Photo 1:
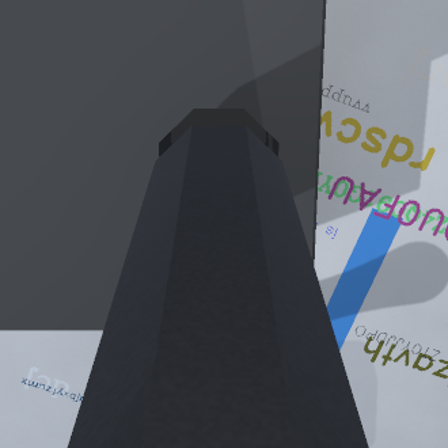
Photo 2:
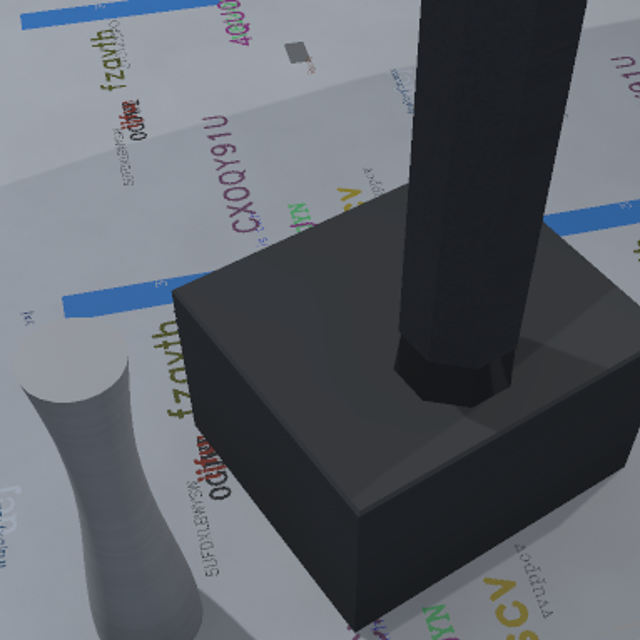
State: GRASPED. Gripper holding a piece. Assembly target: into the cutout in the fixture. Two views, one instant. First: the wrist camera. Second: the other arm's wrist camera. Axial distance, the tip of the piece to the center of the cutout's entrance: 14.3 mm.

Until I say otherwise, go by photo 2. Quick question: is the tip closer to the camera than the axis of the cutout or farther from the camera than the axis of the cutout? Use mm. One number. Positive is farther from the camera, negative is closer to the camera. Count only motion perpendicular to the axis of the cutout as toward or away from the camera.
0
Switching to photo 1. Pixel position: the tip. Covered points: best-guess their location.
(218, 184)
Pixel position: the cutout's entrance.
(218, 166)
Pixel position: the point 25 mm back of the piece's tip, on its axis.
(218, 224)
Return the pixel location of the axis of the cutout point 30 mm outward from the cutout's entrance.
(219, 208)
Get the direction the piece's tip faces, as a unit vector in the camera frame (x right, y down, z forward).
[0.00, -0.26, 0.97]
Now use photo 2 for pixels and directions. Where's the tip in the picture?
(459, 324)
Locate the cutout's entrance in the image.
(454, 359)
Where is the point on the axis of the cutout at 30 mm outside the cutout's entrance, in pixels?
(465, 284)
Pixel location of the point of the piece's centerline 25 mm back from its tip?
(469, 257)
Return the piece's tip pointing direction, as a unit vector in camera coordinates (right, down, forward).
[-0.02, 0.56, 0.83]
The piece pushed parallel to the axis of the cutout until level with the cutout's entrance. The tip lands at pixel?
(455, 359)
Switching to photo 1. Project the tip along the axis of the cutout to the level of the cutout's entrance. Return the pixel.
(218, 166)
